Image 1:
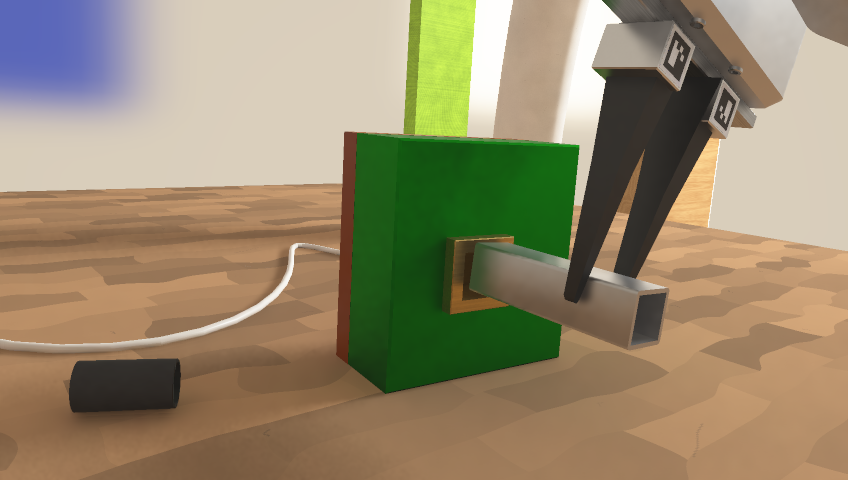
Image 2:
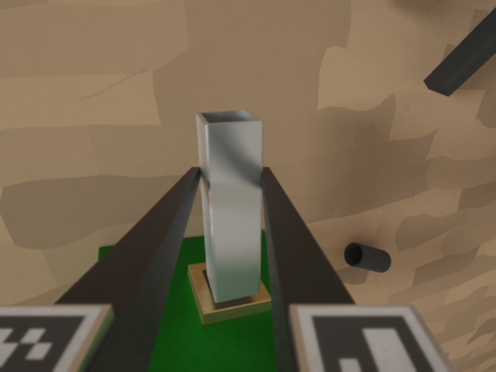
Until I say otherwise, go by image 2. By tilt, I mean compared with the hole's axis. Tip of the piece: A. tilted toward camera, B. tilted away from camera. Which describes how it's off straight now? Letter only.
B
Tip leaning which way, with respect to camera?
Away from the camera.
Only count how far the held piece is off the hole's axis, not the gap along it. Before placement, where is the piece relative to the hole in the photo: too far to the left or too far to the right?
It's too far to the right.
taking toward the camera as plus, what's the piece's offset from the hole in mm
+4.3 mm
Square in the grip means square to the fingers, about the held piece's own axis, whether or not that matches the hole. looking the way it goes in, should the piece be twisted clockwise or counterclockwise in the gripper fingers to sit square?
clockwise
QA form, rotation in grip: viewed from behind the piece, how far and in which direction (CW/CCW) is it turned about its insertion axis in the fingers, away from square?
17° CCW
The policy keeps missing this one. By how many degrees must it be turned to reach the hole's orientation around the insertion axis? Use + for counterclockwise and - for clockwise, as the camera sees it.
4°
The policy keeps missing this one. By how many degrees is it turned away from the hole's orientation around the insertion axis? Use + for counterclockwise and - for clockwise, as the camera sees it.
-4°
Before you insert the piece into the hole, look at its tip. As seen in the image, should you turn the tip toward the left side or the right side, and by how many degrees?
The left side, 7 degrees
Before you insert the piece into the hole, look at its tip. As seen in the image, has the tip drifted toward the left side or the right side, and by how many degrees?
The right side, 7 degrees
